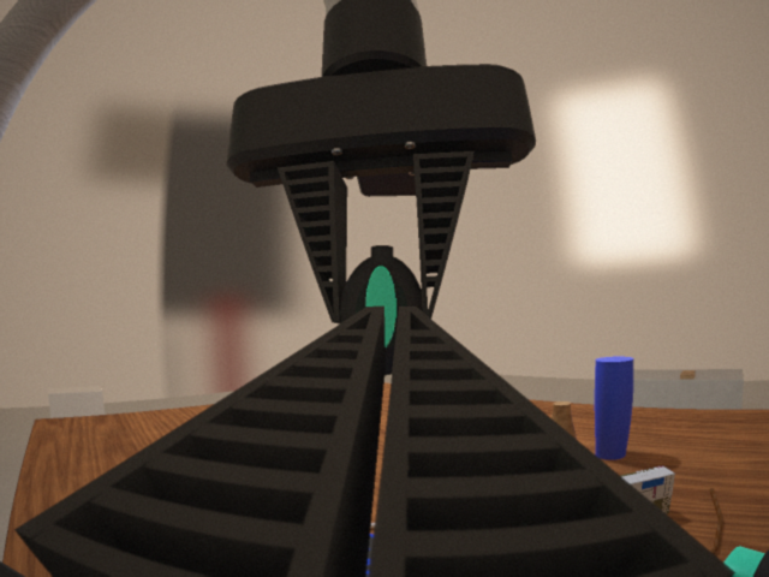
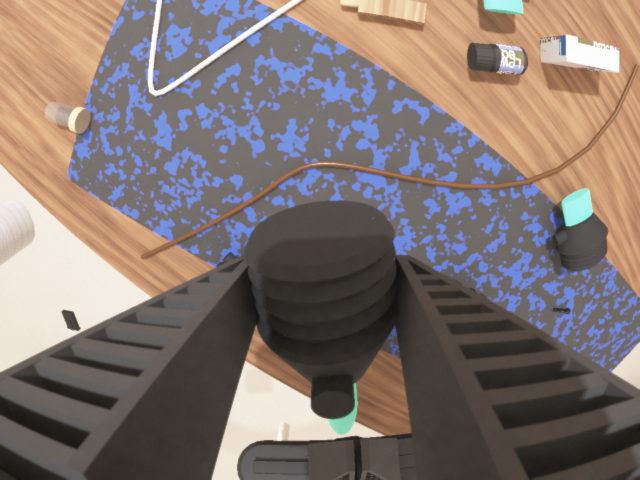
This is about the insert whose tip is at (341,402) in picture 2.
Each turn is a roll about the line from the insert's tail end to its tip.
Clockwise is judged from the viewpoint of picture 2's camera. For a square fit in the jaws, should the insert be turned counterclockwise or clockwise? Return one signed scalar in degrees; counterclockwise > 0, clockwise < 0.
-2
